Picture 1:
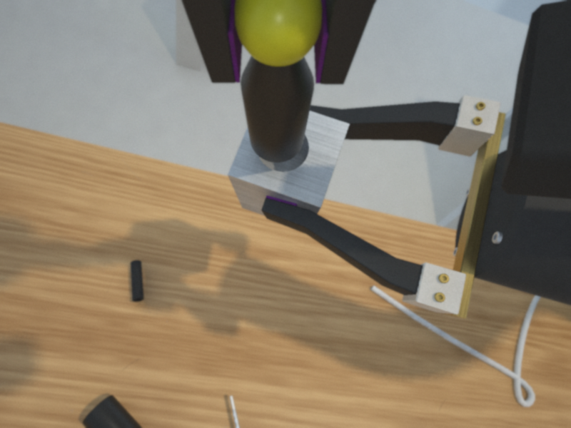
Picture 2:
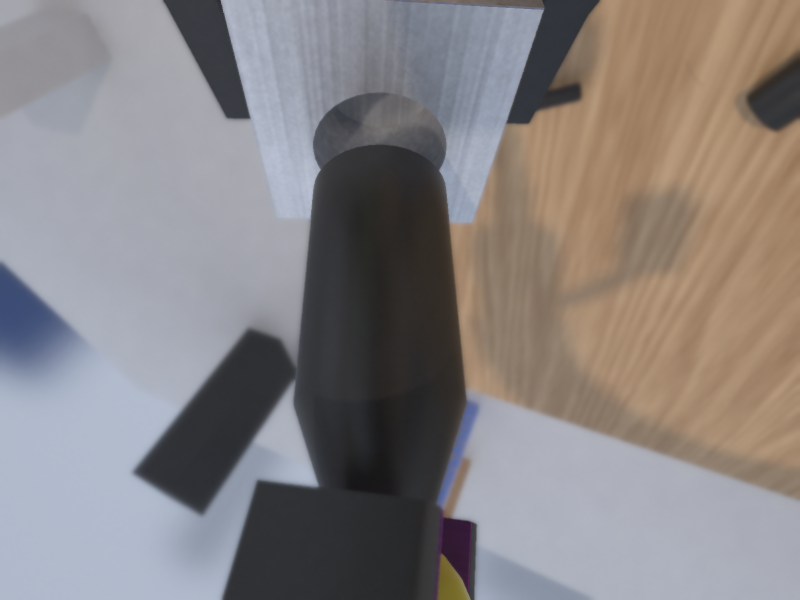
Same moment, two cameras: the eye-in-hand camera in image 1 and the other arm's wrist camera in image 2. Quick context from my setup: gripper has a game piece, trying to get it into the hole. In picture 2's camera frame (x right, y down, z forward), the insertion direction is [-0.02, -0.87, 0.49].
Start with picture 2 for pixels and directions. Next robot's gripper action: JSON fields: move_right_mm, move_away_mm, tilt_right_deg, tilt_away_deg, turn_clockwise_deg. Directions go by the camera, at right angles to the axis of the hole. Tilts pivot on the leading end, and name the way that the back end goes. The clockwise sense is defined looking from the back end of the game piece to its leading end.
{"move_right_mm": 0.0, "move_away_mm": -3.1, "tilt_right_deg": 0, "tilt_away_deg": 0, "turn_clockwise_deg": 0}
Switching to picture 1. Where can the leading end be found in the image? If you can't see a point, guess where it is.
(276, 137)
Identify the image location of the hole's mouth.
(282, 147)
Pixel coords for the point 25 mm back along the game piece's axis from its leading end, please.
(277, 107)
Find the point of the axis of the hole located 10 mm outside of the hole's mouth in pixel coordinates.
(283, 137)
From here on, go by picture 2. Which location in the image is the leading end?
(380, 195)
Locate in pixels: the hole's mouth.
(380, 152)
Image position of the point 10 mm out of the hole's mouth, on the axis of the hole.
(380, 192)
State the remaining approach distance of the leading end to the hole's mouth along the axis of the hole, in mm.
7.8 mm
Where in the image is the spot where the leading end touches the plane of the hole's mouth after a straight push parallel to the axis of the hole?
(380, 165)
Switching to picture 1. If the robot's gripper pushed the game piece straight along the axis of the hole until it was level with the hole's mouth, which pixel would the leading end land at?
(276, 145)
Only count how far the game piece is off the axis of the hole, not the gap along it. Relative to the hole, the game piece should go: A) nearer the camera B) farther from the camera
A
